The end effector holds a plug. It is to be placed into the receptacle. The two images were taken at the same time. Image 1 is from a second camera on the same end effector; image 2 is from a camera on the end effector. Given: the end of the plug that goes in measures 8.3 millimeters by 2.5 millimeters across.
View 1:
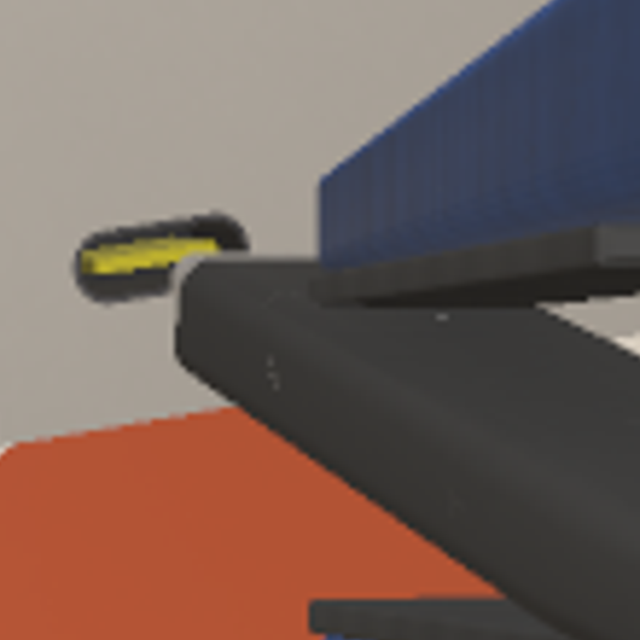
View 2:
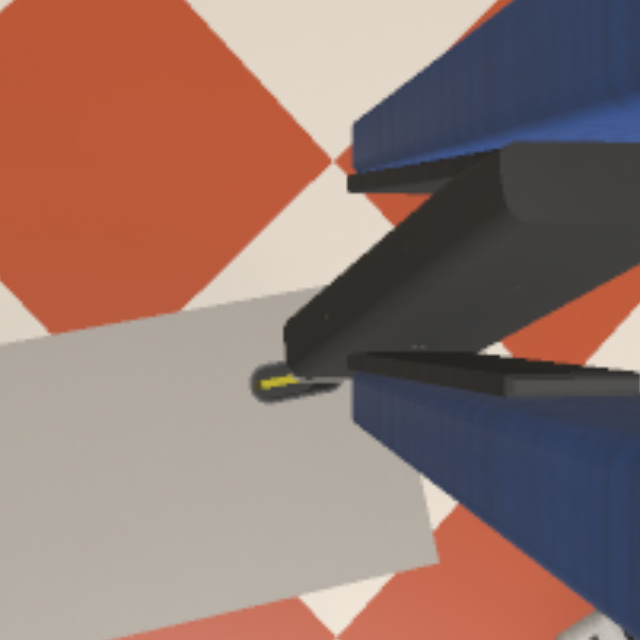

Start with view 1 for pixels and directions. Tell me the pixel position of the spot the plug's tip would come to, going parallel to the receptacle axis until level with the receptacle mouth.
(171, 268)
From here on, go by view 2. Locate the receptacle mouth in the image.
(297, 378)
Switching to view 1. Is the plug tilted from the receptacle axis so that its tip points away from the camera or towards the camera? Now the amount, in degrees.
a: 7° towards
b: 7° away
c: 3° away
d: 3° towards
d
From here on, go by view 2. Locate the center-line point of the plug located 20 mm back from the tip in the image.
(427, 303)
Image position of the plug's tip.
(333, 367)
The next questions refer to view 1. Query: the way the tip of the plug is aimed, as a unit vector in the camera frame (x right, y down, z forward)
[-0.25, -0.30, 0.92]
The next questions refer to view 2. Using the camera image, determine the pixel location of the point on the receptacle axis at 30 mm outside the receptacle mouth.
(444, 360)
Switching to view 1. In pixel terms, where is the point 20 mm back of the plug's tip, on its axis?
(455, 396)
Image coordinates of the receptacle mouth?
(162, 258)
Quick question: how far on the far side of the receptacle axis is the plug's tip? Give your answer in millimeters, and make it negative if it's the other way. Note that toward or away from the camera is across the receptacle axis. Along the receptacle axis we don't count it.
0.6
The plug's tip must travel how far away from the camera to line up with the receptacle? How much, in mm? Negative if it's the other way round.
-0.6
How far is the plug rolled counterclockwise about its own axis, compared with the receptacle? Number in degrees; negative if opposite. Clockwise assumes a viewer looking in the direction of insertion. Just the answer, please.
-10
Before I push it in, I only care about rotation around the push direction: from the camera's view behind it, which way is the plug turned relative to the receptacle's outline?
Clockwise
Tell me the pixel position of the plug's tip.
(250, 278)
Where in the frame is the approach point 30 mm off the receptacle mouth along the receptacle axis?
(437, 291)
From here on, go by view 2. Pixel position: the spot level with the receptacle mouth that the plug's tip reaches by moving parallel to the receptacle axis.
(292, 373)
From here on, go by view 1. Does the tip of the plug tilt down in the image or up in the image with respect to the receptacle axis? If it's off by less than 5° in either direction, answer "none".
up
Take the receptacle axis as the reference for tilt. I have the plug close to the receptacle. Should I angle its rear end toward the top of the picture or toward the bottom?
Top
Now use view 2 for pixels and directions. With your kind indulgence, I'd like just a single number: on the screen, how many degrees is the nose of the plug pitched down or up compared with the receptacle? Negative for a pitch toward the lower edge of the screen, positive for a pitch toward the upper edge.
-11°
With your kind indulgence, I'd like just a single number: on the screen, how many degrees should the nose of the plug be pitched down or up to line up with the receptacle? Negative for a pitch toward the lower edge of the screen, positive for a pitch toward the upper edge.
+11°
